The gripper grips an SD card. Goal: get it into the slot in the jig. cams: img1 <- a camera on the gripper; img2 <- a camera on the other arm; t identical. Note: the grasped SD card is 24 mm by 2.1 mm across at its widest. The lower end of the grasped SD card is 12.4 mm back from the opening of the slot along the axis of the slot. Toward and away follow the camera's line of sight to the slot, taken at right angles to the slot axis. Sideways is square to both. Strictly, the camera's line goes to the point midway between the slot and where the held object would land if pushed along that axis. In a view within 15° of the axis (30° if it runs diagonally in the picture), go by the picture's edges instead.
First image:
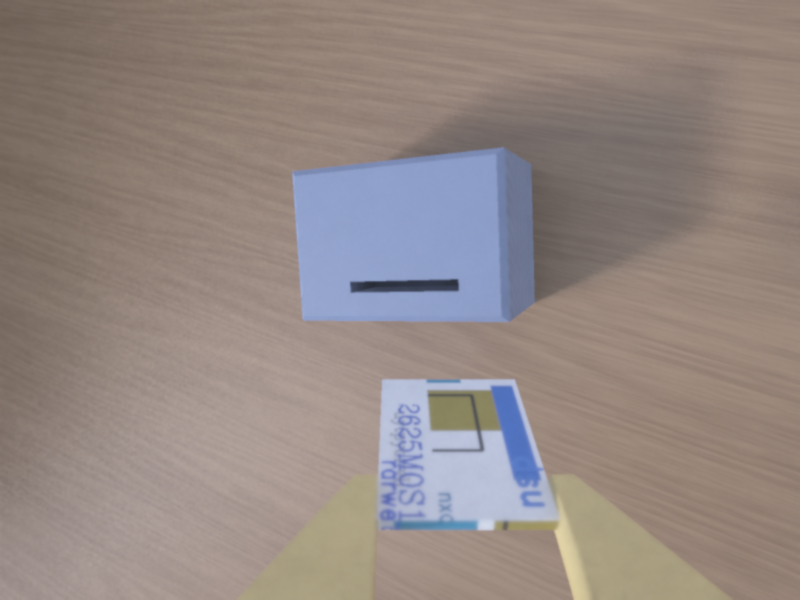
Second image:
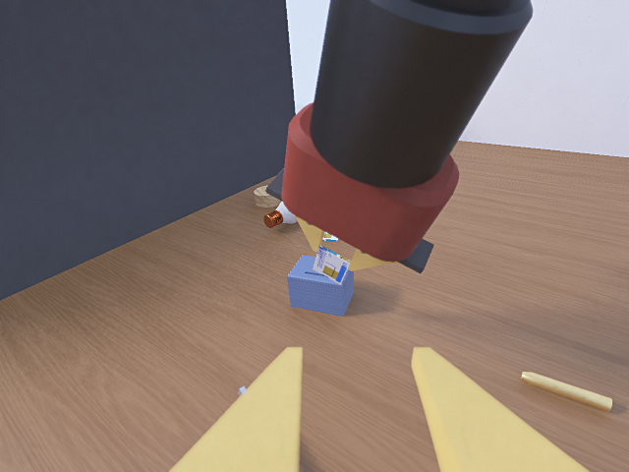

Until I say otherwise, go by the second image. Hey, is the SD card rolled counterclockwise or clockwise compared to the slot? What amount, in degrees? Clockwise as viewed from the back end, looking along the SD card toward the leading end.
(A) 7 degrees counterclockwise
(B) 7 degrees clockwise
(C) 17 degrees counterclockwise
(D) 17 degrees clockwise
B
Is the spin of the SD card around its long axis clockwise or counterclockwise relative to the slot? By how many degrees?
clockwise, 7 degrees
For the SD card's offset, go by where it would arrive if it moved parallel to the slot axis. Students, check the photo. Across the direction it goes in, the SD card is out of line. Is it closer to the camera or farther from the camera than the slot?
Closer
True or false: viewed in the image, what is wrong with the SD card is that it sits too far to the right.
True
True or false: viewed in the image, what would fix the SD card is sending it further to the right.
False
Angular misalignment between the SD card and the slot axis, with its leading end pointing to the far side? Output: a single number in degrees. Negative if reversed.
27
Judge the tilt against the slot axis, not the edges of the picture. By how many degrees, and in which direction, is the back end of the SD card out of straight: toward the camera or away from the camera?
27°, toward the camera
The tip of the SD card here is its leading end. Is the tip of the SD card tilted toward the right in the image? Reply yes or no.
no
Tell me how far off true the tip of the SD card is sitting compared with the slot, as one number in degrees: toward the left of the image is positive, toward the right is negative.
11°
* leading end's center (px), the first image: (448, 383)
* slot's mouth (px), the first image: (402, 286)
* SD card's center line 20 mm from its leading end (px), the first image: (458, 460)
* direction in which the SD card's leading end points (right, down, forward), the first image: [0.00, -0.45, 0.89]
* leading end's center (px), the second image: (327, 276)
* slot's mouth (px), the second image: (319, 274)
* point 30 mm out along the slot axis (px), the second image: (316, 242)
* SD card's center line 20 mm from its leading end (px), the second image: (331, 262)
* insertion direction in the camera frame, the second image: [0.06, 0.88, 0.48]
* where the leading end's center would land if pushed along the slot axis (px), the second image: (327, 289)
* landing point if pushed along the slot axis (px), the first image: (466, 368)
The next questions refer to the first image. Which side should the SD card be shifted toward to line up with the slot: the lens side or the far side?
the far side
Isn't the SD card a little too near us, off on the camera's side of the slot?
Yes
